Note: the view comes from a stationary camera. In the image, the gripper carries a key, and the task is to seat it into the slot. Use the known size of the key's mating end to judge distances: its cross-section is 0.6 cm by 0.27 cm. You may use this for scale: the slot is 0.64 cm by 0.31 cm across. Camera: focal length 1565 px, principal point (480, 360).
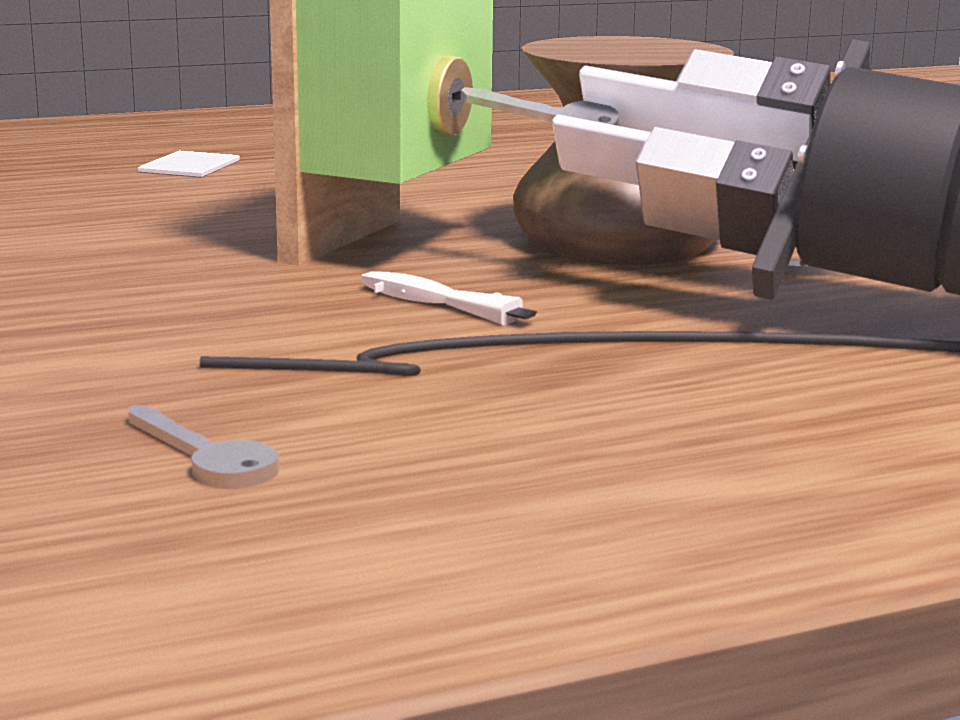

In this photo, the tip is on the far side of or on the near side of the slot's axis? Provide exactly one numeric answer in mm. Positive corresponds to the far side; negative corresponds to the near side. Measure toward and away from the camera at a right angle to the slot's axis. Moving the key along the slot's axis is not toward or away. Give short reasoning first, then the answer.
Tip at (462, 92), slot at (456, 96)
Gap along the axis ≈ 3.3 mm
Pushed straight in, it lands at (453, 91)
Its miss has a component of 3.4 px to the near side
Scale that way ≈ 1.39 px/mm
Offset = 3.4 / 1.39 = 2.4 mm
Answer: -2.4
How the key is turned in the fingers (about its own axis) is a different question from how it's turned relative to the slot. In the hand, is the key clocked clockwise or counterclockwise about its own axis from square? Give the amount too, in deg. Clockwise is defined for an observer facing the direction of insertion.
Clockwise, 17 deg
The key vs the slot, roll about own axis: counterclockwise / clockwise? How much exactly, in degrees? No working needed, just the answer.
Counterclockwise, 17 deg
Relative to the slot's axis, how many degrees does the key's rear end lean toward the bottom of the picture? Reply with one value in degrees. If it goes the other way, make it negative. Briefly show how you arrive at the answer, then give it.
Tip at (462, 92)
30 mm back along its center line: (549, 112)
If it were straight, that would be at (550, 100)
The difference has a component of 11.6 px toward the bottom of the picture
At about 3.3 px/mm, that's 11.6 / 3.3 = 3.5 mm
Its rear end leans asin(3.5 / 30) = 7° that way, so its tip points toward the top of the picture
Answer: 7
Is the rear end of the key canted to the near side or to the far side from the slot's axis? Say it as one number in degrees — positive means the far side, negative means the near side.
1
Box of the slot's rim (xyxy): [451, 90, 460, 103]
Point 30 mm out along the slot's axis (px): (543, 104)
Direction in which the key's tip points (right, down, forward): [-0.89, -0.26, 0.37]
